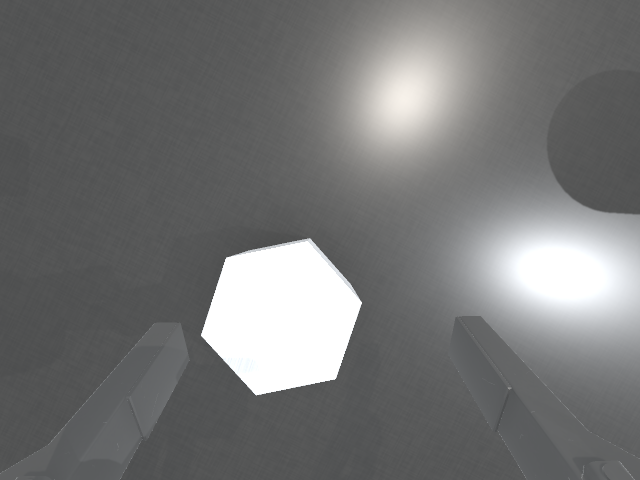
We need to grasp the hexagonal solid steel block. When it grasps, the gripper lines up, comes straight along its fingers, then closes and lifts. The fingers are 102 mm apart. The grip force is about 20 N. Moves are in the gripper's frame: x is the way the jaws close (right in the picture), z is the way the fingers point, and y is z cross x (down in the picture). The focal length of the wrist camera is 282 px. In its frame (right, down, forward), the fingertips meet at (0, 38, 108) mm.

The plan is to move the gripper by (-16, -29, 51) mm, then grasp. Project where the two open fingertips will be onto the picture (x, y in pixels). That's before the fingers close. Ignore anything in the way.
(185, 226) and (384, 222)

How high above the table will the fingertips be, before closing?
32 mm

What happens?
It slips out as the fingers close.

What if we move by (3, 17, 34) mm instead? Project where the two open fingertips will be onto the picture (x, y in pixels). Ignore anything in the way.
(225, 320) and (422, 315)

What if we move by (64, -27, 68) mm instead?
(340, 216) and (517, 213)

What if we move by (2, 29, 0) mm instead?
(204, 396) and (445, 390)

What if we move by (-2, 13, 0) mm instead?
(185, 366) and (440, 360)
